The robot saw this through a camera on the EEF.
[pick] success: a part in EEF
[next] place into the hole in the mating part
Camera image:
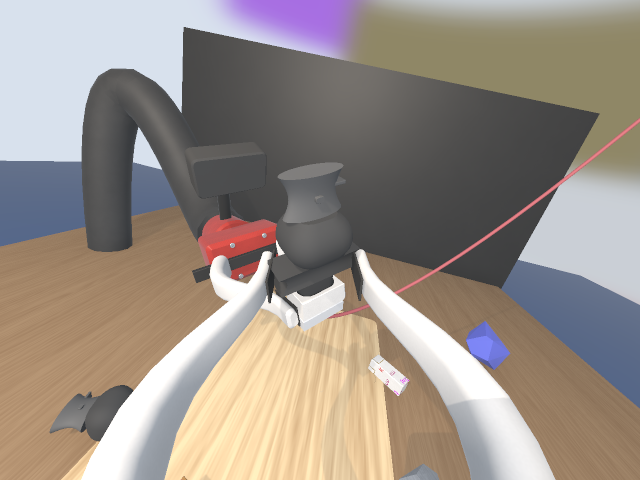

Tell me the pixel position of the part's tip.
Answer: (315, 285)
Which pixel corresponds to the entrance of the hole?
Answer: (315, 284)
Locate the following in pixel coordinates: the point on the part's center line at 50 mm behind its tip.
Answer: (313, 215)
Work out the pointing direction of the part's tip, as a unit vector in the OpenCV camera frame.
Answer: [0.01, 0.79, 0.61]
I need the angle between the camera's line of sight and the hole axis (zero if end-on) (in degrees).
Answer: 50 degrees
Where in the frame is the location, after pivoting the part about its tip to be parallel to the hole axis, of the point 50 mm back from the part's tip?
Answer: (313, 209)
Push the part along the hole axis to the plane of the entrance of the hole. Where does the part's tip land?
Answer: (315, 287)
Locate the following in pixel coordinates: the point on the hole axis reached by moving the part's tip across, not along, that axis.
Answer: (315, 282)
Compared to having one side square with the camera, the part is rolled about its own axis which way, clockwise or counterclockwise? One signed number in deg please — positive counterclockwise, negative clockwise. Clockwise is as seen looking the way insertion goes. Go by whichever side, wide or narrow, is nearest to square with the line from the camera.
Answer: +29
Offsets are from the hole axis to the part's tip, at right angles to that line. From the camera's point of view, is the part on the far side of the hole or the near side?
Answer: The near side
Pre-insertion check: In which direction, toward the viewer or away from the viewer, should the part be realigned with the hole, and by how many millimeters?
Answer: Away from the viewer, 2.6 mm
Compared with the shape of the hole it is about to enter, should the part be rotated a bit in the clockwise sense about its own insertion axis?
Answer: No
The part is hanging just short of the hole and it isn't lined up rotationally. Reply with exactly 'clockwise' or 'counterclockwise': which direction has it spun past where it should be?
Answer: clockwise
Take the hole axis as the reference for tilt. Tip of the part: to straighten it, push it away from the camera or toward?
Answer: Toward
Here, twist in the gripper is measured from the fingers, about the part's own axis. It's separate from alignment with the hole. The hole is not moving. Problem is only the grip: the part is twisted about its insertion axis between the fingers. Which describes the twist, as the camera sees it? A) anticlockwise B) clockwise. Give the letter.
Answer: A
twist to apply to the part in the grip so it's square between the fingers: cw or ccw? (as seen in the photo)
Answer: cw
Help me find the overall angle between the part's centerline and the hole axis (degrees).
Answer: 7 degrees
